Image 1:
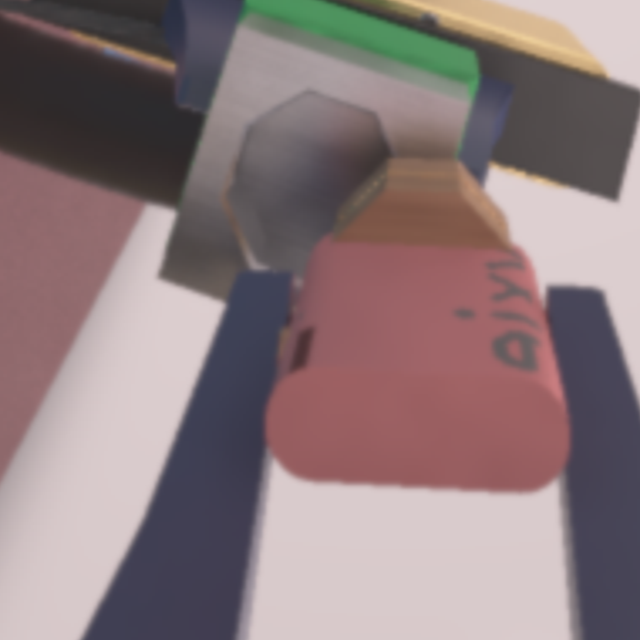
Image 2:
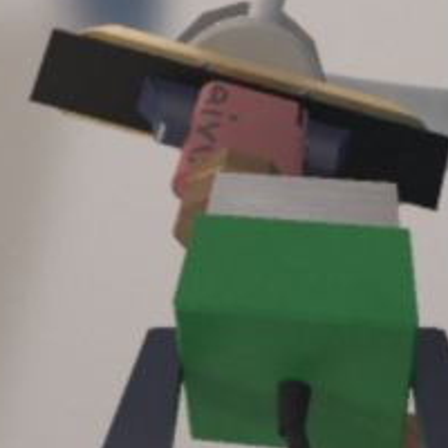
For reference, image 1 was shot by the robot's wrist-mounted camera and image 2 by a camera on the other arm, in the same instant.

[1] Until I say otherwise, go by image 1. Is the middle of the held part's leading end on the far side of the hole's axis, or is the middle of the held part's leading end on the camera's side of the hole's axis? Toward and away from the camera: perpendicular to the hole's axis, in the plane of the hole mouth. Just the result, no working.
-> far side
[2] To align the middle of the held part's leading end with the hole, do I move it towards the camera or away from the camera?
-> towards
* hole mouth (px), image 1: [314, 190]
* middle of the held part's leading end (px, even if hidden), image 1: [421, 245]
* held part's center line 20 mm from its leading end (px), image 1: [419, 324]
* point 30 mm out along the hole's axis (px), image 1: [281, 298]
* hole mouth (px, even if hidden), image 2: [304, 239]
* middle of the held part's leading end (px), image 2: [228, 235]
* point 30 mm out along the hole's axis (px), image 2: [312, 129]
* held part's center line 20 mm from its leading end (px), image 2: [243, 161]
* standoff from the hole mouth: 0.9 mm
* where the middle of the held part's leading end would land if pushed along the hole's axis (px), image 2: [227, 239]
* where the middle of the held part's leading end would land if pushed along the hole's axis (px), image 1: [421, 242]
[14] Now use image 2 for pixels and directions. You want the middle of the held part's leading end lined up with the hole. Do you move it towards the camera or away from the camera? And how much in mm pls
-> 3.5 mm towards
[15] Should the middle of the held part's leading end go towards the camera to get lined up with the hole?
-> yes
